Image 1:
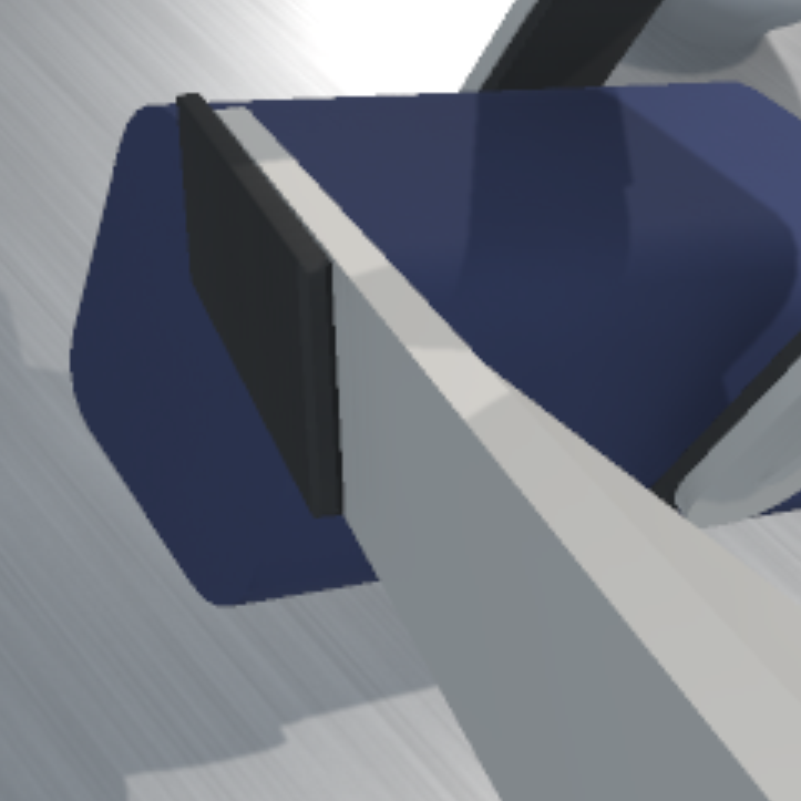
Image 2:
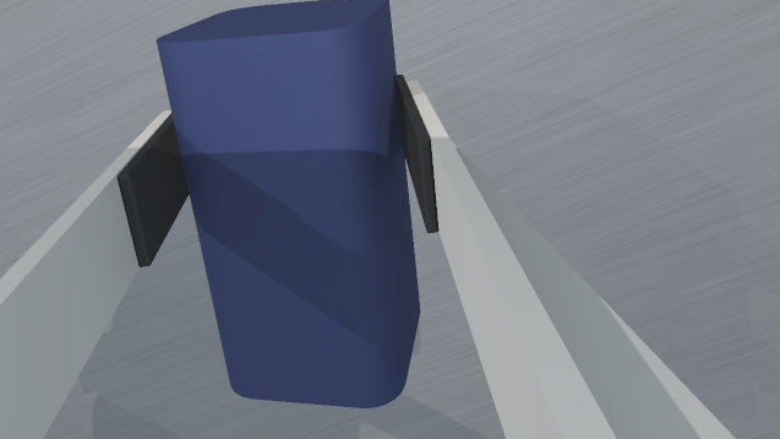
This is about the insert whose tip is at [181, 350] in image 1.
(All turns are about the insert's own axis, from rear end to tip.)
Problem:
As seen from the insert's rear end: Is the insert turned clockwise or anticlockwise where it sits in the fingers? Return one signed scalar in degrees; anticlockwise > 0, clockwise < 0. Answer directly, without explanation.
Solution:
-15
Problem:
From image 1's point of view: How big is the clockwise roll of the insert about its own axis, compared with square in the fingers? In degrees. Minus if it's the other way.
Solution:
-15
